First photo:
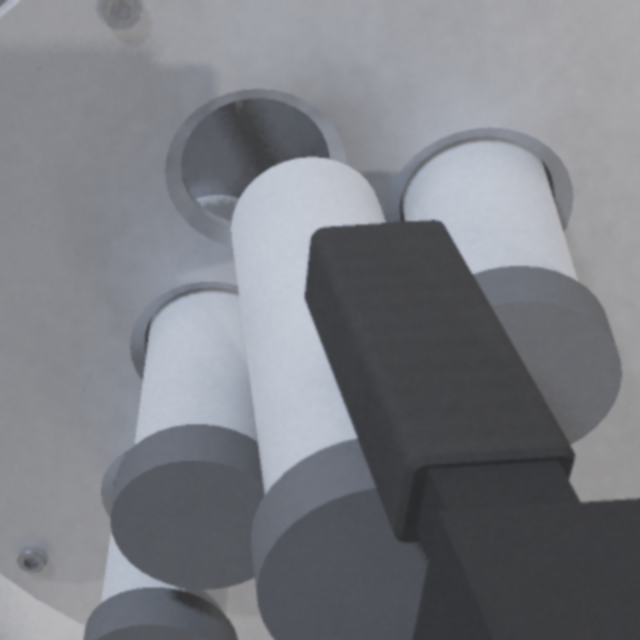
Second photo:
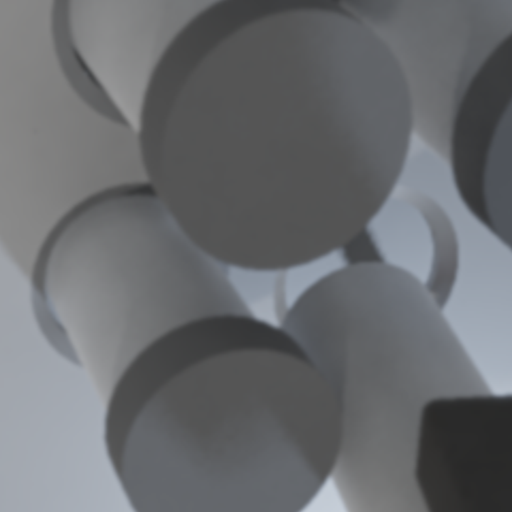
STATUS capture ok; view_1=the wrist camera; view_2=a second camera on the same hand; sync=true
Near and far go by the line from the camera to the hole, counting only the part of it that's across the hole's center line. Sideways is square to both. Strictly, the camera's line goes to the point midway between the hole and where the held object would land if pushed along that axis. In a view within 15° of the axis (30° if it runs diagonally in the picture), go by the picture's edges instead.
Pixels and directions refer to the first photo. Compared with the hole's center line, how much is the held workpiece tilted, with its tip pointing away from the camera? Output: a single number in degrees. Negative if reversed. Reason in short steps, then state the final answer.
If it were straight, the held workpiece would be seen about 30° from end-on
It's seen about 27° from end-on
Its back end leans 30 - 27 = 3° closer to the camera, so its tip points farther from the camera
So: +3
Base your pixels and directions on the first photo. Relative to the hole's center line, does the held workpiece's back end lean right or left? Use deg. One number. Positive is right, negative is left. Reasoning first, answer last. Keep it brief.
Tip at [304, 222]
50 mm back along its center line: [359, 461]
If it were straight, that would be at [310, 487]
The difference has a component of 48.0 px right
At about 10.76 px/mm, that's 48.0 / 10.76 = 4.5 mm
Its back end leans asin(4.5 / 50) = 5° that way, so its tip points left
So: +5
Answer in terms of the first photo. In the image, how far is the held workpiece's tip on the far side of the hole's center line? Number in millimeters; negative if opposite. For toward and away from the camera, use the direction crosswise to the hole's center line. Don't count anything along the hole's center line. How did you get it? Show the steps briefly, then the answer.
The first photo: tip at [304, 222], hole at [254, 172]
The second photo: tip at [353, 330], hole at [367, 280]
Let g be the gap along the axis, d the offset away from the first photo's camera, and s the offset to the right in the first photo
s ≈ 6.3 mm
In the first photo it looks 6.1 mm out along the axis: 0.47 g + 0.88 d - 0.03 s = 6.1
In the second photo it looks 3.2 mm out along the axis: 0.57 g - 0.67 d - 0.48 s = 3.2
Solving: g = 11.9 mm, d = 0.8 mm
So: +0.8
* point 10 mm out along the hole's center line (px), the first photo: [253, 210]
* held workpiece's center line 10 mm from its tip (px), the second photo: [380, 379]
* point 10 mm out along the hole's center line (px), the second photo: [400, 317]
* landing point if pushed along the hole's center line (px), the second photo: [316, 285]
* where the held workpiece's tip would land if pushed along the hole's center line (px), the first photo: [303, 176]
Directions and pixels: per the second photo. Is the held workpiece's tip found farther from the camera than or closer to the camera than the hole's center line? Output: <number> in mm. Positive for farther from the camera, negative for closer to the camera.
-4.2
